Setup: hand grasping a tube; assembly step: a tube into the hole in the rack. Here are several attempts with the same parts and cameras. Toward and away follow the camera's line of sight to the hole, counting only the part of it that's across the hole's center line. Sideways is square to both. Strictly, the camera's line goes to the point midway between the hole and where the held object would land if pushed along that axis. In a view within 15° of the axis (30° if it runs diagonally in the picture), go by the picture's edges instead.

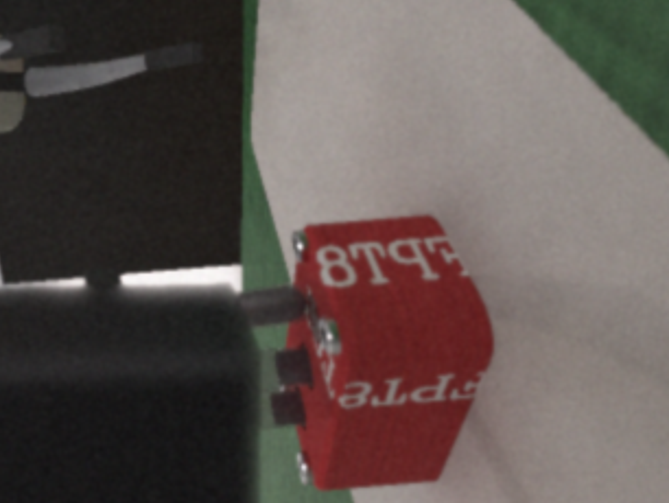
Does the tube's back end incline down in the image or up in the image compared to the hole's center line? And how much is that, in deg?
Down, 4°
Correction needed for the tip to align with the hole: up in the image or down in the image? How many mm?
Down, 3.7 mm
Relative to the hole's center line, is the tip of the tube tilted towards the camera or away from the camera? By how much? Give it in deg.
Towards, 4°
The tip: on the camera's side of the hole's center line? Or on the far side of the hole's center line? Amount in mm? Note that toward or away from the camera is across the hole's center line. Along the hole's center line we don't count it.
Far side, 0.9 mm
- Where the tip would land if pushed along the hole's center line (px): (310, 300)

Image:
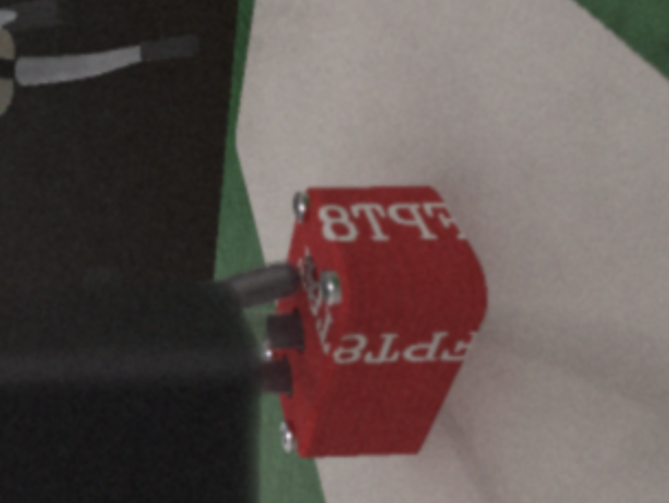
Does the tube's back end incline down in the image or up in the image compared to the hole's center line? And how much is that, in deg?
Down, 14°
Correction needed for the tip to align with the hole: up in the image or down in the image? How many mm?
Down, 1.0 mm
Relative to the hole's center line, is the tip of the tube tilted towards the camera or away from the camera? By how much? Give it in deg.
Towards, 7°
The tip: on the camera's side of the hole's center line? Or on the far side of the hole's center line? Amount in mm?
Far side, 2.3 mm
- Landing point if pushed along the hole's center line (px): (307, 273)

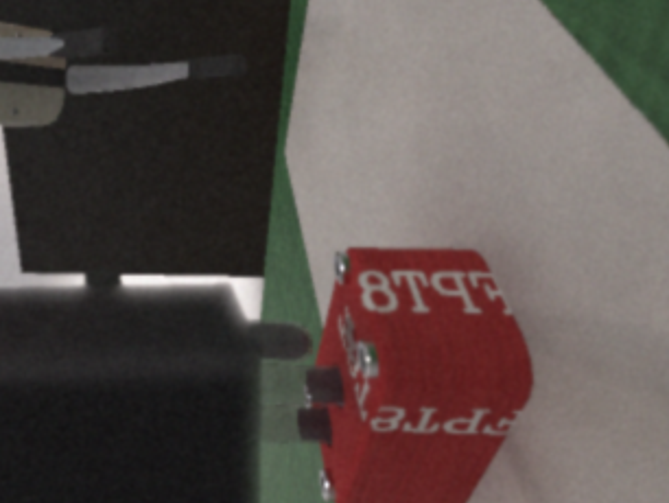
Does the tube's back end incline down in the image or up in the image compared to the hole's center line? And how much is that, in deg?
Up, 2°
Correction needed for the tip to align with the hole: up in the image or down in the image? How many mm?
Up, 0.7 mm
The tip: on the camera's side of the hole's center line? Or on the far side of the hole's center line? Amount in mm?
Camera's side, 1.2 mm
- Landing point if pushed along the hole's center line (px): (352, 343)

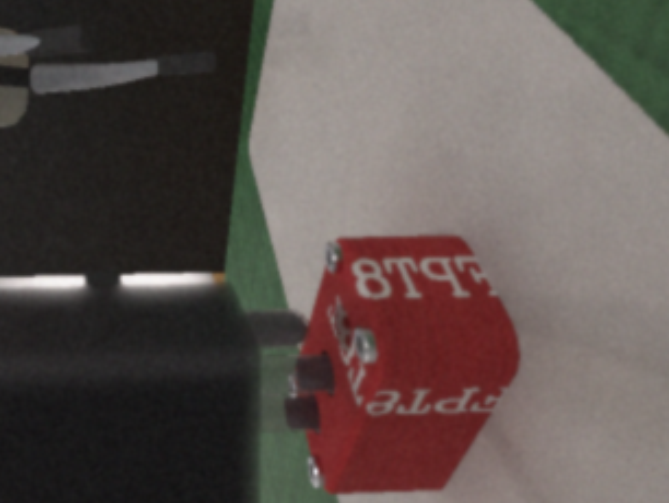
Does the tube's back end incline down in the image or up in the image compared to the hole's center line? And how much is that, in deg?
0°
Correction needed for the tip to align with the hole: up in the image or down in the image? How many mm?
Down, 0.2 mm
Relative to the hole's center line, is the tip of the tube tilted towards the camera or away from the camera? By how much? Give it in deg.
0°
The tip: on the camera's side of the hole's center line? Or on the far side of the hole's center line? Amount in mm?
Far side, 0.1 mm
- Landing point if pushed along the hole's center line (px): (342, 327)

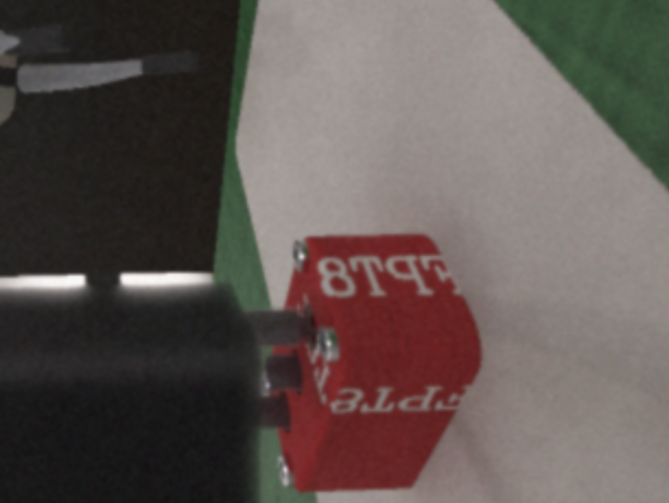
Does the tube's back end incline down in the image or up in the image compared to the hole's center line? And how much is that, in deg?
0°
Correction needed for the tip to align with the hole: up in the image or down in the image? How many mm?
0.0 mm
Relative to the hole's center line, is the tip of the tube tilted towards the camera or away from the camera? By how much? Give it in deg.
0°
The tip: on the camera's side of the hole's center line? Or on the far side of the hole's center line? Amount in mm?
0.0 mm
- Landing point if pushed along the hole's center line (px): (309, 326)

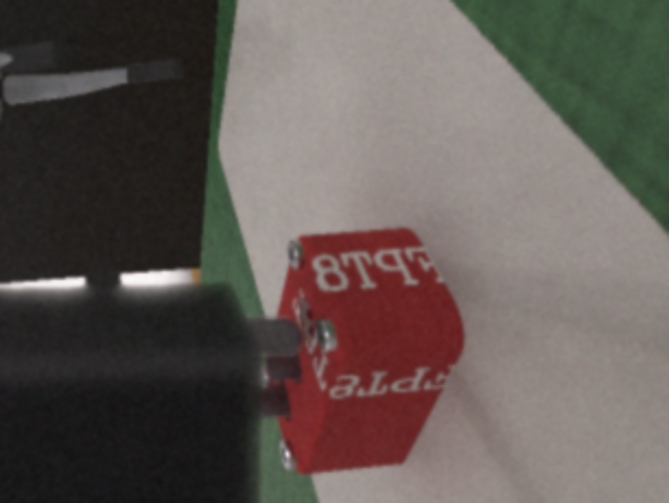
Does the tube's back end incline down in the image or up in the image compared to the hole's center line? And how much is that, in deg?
Up, 5°
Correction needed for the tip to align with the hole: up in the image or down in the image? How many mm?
Up, 3.4 mm
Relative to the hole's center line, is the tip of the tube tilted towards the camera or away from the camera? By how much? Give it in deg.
Away, 6°
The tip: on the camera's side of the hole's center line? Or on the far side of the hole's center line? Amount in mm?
Camera's side, 5.2 mm
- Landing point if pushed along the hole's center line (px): (316, 334)

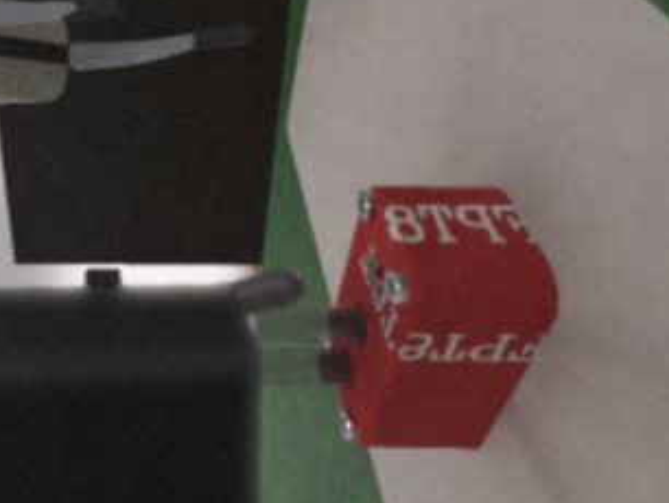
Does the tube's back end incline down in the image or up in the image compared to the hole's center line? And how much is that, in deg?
Down, 13°
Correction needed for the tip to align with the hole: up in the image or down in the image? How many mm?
Up, 1.6 mm
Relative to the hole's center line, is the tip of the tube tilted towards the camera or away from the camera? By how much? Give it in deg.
Towards, 10°
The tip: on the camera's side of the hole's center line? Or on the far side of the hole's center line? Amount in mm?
Camera's side, 5.0 mm
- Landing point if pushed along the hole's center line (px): (384, 283)

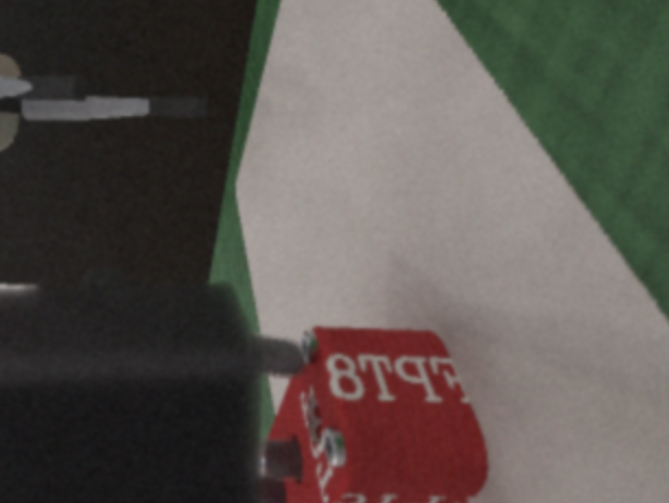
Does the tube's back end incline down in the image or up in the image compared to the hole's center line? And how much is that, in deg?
Up, 5°
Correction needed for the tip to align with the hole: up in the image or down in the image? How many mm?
Down, 11.6 mm
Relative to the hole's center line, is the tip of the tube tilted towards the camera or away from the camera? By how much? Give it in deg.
Away, 3°
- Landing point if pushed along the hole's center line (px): (316, 361)
